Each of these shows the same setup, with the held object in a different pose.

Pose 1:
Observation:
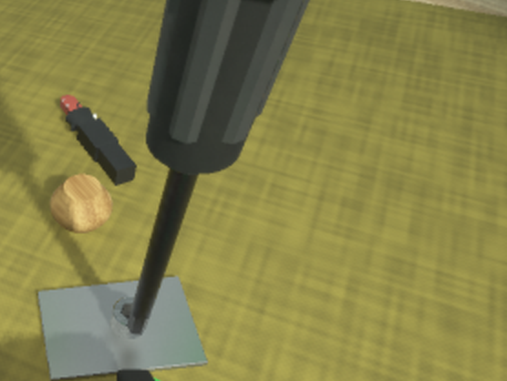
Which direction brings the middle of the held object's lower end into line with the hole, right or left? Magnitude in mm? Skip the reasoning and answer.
left, 3 mm
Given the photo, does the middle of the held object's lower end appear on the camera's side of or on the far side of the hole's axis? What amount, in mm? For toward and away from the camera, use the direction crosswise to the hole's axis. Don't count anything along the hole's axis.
camera's side, 6 mm
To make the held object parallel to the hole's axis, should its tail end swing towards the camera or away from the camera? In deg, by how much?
away, 2°
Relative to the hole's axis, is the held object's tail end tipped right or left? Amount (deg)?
right, 1°
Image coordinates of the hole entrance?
(131, 310)
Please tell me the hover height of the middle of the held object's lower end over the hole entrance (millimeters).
0 mm

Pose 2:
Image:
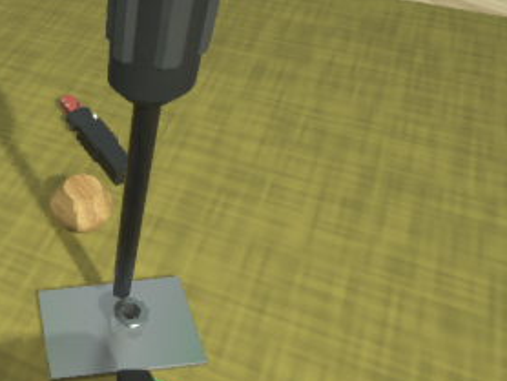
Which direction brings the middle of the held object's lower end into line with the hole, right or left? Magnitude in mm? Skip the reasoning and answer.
right, 4 mm
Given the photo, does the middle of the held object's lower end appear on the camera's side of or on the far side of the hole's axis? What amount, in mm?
far side, 4 mm
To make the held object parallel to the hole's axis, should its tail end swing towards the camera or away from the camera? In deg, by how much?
towards, 1°
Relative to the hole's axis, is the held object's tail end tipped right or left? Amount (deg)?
left, 2°
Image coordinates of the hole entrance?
(131, 310)
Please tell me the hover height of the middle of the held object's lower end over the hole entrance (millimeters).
3 mm

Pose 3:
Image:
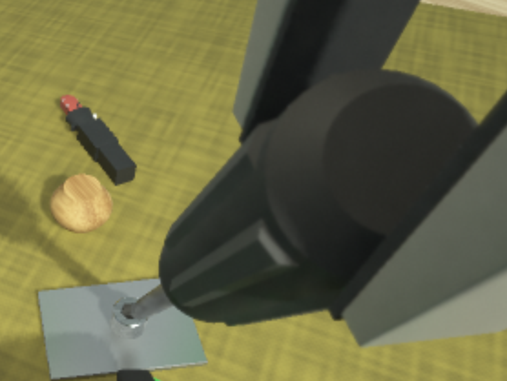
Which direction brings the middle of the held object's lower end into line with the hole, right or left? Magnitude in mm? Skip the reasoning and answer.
left, 2 mm
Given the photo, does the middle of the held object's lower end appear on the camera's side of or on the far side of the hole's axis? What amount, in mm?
camera's side, 3 mm
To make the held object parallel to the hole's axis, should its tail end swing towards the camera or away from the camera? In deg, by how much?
away, 27°
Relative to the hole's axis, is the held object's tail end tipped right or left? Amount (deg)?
right, 7°
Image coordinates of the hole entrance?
(131, 310)
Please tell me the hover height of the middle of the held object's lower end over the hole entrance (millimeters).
6 mm
